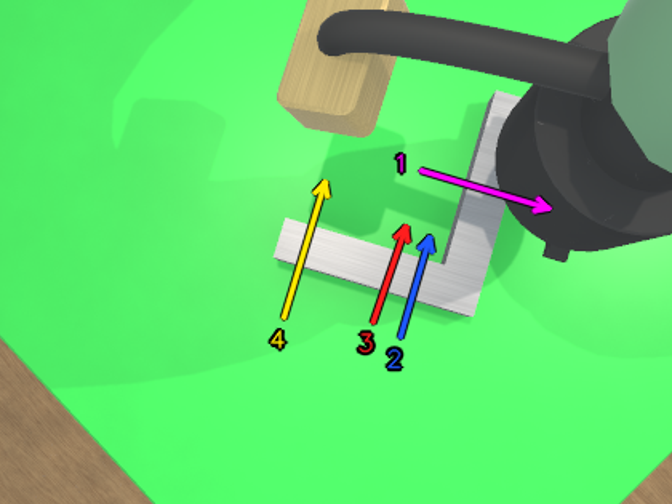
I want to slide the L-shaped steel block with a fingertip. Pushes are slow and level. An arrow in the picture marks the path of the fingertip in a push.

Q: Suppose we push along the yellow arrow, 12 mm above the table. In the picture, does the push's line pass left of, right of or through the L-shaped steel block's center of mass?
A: Left of it

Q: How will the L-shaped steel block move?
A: It slides, and turns clockwise by about 35° (seen from above).
